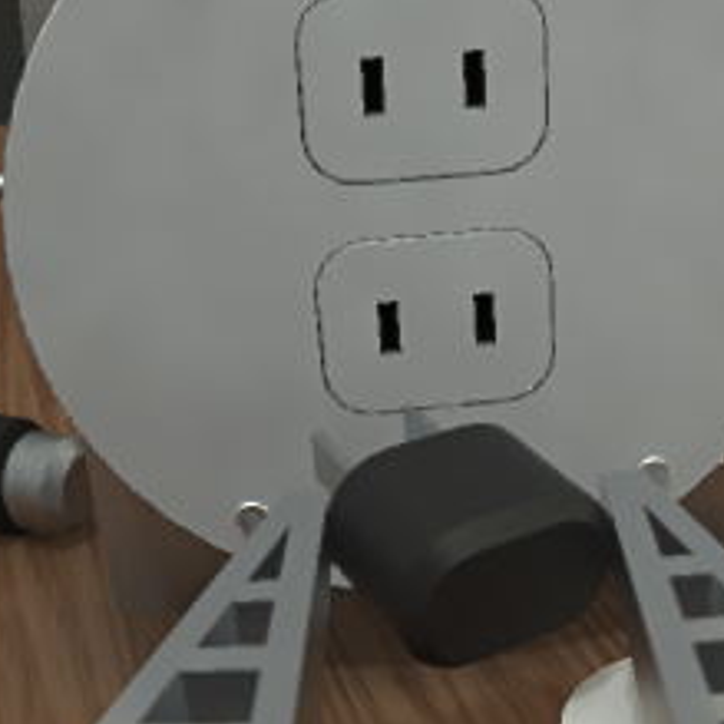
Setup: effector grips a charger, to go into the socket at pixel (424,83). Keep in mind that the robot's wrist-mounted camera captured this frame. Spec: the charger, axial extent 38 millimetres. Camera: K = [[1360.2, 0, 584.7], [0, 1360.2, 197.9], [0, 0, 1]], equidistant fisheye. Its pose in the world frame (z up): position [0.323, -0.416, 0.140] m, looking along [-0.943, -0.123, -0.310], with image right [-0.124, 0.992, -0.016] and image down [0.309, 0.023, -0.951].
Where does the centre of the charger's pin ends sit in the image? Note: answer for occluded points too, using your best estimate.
[363, 439]
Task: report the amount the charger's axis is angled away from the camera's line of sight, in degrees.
37
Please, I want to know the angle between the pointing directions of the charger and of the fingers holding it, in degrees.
27
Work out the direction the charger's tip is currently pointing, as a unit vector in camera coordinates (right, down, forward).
[-0.55, -0.28, 0.79]
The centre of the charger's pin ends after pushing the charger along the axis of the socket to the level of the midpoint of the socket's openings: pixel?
[356, 397]
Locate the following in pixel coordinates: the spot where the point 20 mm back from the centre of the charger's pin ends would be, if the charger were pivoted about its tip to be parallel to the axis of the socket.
[376, 521]
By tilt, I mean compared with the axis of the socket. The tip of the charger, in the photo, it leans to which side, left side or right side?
left
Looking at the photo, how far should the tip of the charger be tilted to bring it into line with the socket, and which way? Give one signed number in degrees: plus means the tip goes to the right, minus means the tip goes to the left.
20°
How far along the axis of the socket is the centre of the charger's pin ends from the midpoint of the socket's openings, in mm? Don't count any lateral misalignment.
Unclear from nearly end-on: about 0 to 17 mm. A look from the side would settle it.
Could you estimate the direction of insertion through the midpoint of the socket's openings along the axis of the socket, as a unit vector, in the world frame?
[-0.94, -0.34, 0.00]
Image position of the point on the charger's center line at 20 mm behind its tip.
[438, 513]
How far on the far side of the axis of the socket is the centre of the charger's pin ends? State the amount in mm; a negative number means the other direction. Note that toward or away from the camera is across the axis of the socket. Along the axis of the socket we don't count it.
39
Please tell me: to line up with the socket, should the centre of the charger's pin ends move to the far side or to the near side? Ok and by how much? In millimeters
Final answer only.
39 mm to the near side
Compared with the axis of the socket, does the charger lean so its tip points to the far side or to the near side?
Near side
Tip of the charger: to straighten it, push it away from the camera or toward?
Away
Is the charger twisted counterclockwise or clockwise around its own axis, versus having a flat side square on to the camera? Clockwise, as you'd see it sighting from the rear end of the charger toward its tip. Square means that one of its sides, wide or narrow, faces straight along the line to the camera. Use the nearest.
Clockwise
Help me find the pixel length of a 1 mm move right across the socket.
8.0
